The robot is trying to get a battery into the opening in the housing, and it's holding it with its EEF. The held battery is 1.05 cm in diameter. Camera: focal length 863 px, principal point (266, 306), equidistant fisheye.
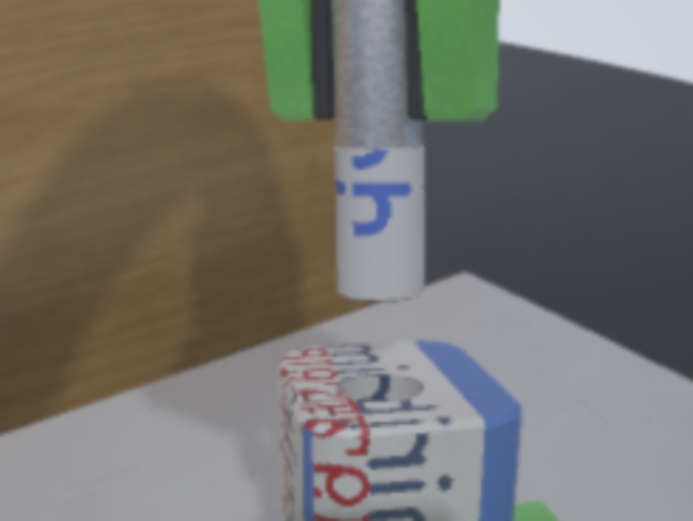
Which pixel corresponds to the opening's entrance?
(380, 387)
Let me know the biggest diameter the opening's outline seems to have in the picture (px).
87 px
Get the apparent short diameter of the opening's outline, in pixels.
29 px
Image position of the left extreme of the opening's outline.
(336, 386)
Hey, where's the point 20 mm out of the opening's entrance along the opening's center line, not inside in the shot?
(380, 227)
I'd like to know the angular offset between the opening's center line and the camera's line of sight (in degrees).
71 deg
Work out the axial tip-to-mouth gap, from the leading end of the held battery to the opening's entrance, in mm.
12.0 mm
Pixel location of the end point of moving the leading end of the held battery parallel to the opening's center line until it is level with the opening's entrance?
(380, 387)
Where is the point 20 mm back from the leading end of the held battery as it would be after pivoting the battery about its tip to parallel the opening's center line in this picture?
(379, 125)
